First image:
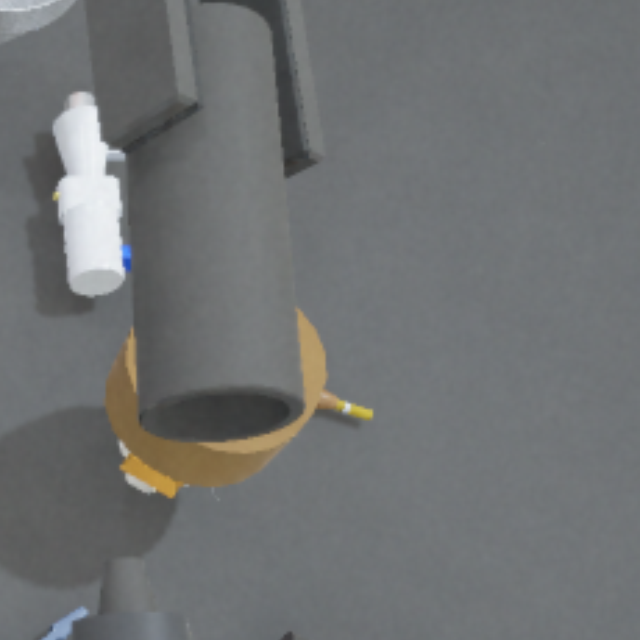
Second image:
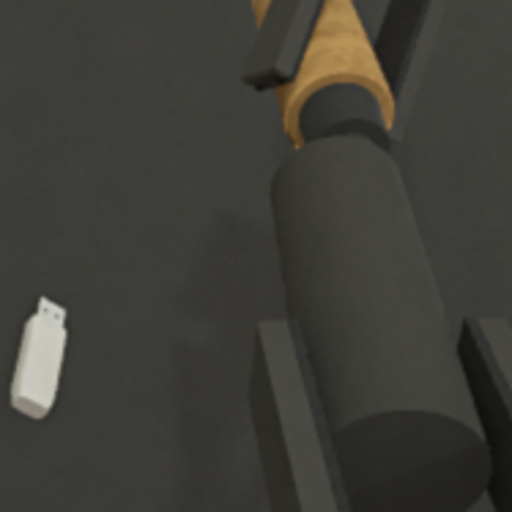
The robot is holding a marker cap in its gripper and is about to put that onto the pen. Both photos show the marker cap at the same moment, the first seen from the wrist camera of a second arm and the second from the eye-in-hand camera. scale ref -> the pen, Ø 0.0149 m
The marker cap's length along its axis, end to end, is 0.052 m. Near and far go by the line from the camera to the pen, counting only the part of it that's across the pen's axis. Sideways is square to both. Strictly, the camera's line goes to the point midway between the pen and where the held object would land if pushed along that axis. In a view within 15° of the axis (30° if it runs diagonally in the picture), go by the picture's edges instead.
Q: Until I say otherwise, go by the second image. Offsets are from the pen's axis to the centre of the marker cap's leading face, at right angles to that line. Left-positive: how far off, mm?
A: 4 mm
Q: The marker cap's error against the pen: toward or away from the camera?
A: Toward
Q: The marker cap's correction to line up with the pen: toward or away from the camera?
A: Away
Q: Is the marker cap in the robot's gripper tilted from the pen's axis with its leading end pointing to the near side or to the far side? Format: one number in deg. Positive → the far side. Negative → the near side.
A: 1
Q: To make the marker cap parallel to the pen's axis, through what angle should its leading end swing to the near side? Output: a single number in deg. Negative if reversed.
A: 1
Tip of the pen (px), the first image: [123, 561]
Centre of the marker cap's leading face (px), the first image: [220, 417]
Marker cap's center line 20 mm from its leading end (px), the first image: [209, 268]
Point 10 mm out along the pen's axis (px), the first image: [117, 481]
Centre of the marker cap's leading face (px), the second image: [335, 189]
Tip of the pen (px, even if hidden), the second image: [359, 176]
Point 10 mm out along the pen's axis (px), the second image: [372, 213]
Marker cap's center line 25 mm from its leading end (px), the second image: [361, 304]
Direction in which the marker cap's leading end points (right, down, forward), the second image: [0.05, -0.50, 0.87]
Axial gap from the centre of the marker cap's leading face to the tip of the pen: 17 mm
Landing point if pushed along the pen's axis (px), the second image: [316, 127]
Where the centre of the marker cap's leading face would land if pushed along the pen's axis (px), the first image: [234, 554]
